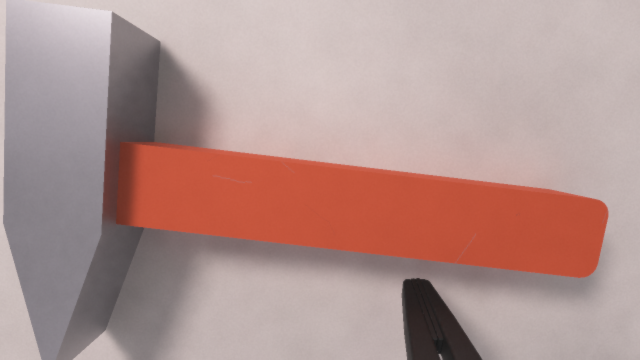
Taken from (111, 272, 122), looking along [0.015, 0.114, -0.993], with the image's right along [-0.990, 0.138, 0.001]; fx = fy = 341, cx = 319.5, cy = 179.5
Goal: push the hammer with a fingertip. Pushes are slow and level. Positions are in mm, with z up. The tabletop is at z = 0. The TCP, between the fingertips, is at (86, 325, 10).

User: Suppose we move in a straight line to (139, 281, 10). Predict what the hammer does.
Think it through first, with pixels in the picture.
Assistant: The push goes from (414, 284) to (240, 178).
In the picture, it goes mostly left.
The center of mass is at (111, 167). Projected to the push's height, it's at (117, 167).
The push's line passes above the center of mass.
Pushing left, above the center of mass, turns it counterclockwise.
Answer: It slides, and turns counterclockwise by about 20° (seen from above).

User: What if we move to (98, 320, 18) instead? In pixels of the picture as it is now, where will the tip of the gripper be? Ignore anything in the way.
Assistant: (383, 285)

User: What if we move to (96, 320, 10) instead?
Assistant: (384, 274)

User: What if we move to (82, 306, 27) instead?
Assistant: (439, 243)

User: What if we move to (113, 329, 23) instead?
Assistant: (340, 325)
